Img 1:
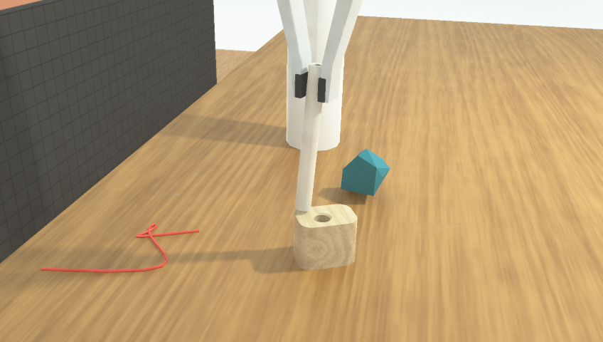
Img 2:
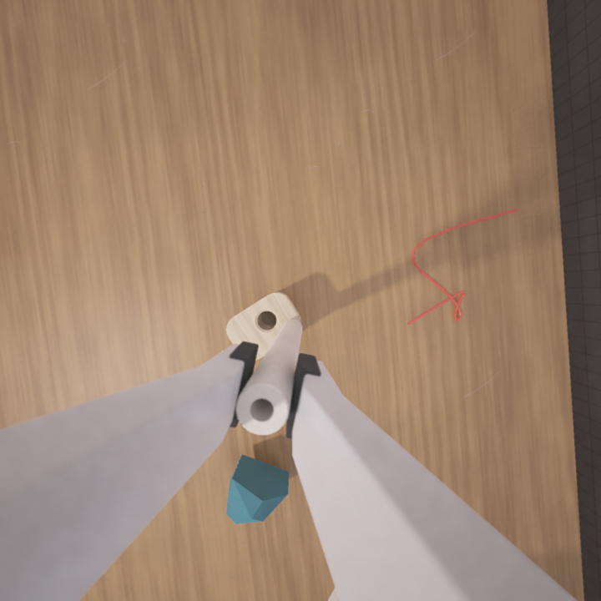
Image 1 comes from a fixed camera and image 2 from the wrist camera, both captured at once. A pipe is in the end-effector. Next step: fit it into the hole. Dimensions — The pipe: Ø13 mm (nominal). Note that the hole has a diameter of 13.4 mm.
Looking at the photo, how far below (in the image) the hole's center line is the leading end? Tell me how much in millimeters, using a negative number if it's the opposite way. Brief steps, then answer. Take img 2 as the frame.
Leading end at [292, 328], hole at [266, 320]
Gap along the axis ≈ 3.5 mm
Pushed straight in, it lands at [292, 327]
Its miss has a component of 7.2 px toward the bottom of the picture
Scale that way ≈ 1.46 px/mm
Offset = 7.2 / 1.46 = 4.9 mm
Answer: 4.9
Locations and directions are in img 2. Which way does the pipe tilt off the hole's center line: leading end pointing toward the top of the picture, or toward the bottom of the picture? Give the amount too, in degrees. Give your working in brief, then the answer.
Leading end at [292, 328]
50 mm back along its center line: [286, 345]
If it were straight, that would be at [292, 343]
The difference has a component of 2.4 px toward the bottom of the picture
At about 2.03 px/mm, that's 2.4 / 2.03 = 1.2 mm
Its tail end leans asin(1.2 / 50) = 1° that way, so its leading end points toward the top of the picture
Answer: Up, 1°
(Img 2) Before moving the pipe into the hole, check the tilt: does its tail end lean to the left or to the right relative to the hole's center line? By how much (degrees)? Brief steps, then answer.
Leading end at [292, 328]
50 mm back along its center line: [286, 345]
If it were straight, that would be at [292, 343]
The difference has a component of 6.7 px to the left
At about 2.04 px/mm, that's 6.7 / 2.04 = 3.3 mm
Its tail end leans asin(3.3 / 50) = 4° that way, so its leading end points to the right
Answer: Left, 4°
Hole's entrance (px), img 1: [321, 217]
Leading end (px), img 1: [302, 207]
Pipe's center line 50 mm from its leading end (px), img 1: [308, 150]
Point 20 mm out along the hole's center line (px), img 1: [322, 195]
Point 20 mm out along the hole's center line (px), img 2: [263, 324]
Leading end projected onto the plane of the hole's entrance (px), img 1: [302, 211]
